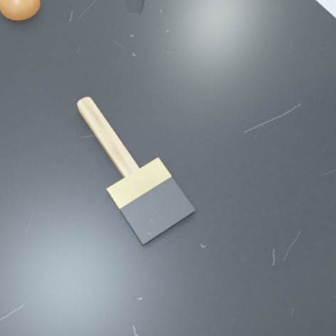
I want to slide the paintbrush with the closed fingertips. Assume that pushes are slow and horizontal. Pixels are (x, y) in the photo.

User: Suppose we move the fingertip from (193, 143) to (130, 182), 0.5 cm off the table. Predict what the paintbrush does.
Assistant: It slides along with almost no turn.
